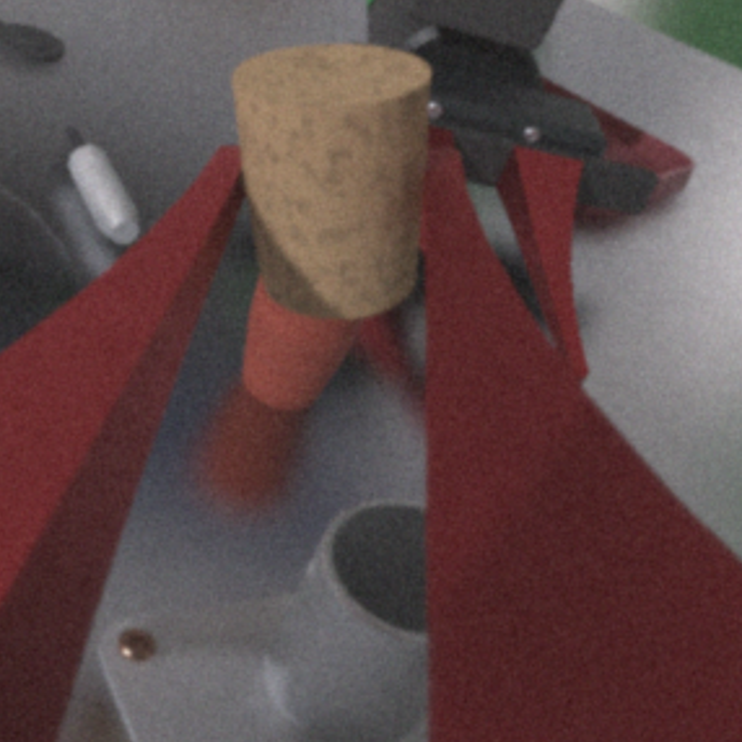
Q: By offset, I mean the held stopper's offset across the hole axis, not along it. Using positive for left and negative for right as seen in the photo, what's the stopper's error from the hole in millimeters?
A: +25.6 mm

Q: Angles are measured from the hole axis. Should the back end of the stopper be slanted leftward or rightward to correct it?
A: It should be slanted rightward.

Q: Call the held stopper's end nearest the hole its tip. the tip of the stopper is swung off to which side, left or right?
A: right

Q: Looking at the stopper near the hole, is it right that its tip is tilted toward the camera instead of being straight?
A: No

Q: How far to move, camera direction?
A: 18.4 mm toward the camera.
